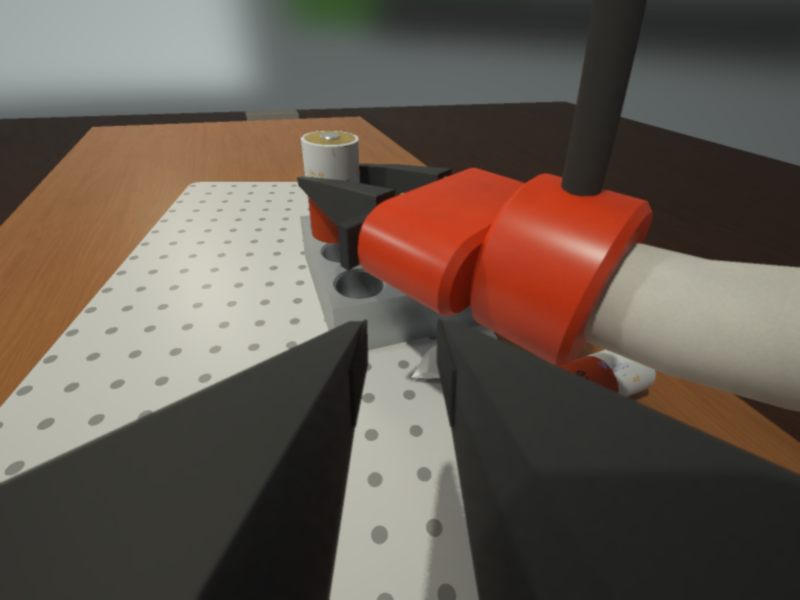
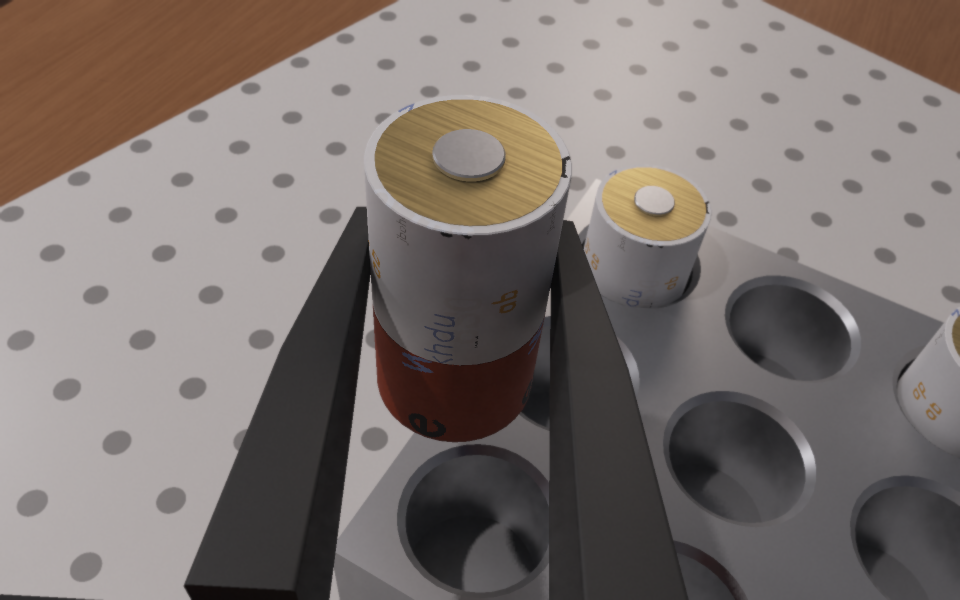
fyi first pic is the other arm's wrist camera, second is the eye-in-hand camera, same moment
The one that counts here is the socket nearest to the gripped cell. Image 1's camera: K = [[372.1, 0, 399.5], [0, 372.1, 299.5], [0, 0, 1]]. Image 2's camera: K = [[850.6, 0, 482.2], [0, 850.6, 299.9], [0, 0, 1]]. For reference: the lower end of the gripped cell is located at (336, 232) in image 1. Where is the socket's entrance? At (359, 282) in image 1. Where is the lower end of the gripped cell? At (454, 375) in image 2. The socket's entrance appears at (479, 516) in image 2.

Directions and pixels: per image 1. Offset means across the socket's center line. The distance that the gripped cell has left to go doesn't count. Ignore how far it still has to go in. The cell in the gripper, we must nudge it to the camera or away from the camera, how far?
To the camera, 5.1 mm.
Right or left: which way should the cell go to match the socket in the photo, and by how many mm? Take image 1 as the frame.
Right, 14.9 mm
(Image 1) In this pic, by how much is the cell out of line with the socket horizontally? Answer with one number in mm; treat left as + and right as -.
+14.9 mm
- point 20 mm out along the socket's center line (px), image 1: (359, 259)
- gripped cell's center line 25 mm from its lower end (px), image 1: (334, 197)
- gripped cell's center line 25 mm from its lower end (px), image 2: (459, 301)
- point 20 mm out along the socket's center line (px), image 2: (484, 477)
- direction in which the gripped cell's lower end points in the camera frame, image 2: [-0.06, 0.63, 0.77]
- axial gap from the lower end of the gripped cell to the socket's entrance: 39.1 mm
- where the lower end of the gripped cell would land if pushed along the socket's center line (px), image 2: (448, 464)
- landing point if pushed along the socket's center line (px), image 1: (339, 279)
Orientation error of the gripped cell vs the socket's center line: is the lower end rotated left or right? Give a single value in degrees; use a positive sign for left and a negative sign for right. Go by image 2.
0.0
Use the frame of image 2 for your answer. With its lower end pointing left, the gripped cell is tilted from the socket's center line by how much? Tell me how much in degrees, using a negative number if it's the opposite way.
0.0
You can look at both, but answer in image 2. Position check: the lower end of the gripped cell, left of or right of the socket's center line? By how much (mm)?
left, 8.6 mm
